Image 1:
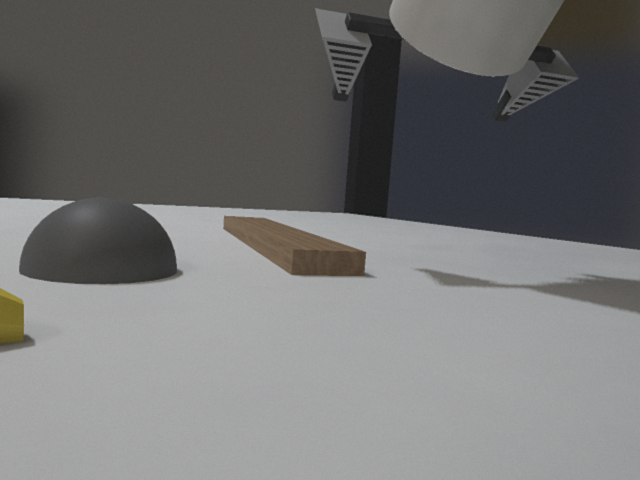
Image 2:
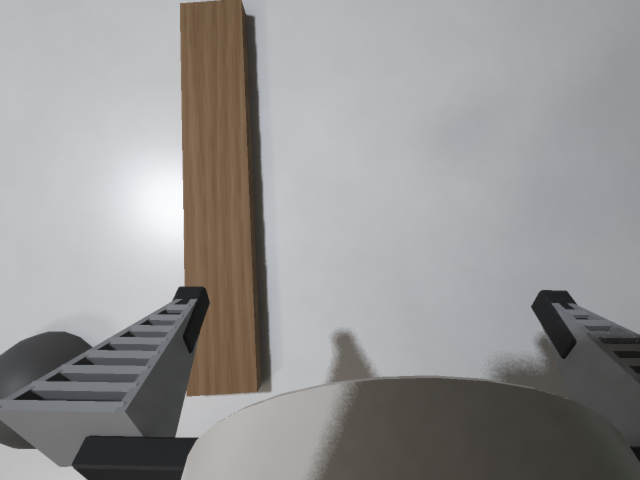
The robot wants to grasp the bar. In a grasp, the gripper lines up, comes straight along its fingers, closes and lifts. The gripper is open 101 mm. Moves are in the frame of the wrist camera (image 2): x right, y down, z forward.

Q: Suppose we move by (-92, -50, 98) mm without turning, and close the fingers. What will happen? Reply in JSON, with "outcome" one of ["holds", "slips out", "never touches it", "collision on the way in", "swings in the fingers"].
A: {"outcome": "holds"}

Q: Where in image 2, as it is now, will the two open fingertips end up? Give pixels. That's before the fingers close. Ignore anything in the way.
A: (108, 185) and (276, 185)

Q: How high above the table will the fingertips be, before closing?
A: 9 mm
